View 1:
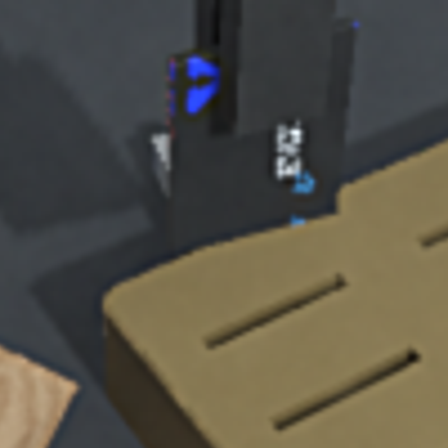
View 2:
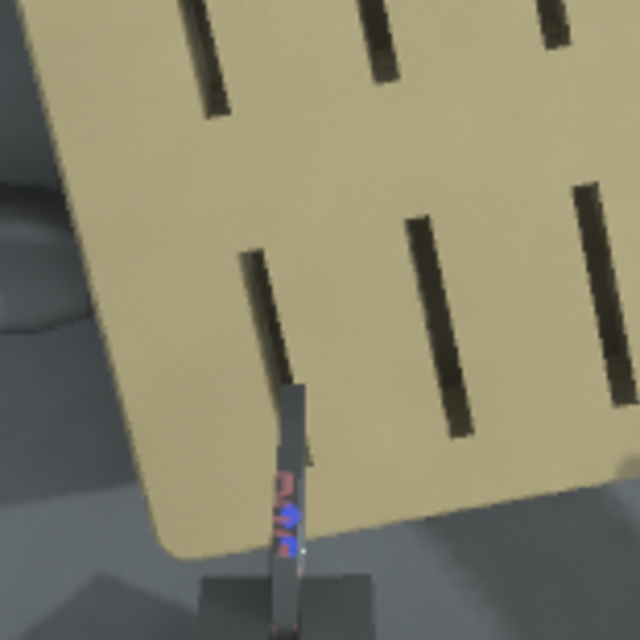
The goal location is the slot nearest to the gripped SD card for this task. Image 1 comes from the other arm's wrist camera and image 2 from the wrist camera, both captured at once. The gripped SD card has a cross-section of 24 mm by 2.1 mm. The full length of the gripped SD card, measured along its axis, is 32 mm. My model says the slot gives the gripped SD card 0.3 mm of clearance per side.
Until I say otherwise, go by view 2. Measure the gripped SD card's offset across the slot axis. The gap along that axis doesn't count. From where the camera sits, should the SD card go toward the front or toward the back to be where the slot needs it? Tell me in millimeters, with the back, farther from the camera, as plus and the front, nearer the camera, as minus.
-5.3 mm
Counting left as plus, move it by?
2.5 mm
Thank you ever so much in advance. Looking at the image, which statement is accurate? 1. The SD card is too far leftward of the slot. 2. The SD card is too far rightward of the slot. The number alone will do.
2
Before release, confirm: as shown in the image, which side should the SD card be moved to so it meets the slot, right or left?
Left
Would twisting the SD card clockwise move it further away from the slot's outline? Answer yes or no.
Yes
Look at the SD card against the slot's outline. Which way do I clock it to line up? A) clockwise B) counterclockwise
B
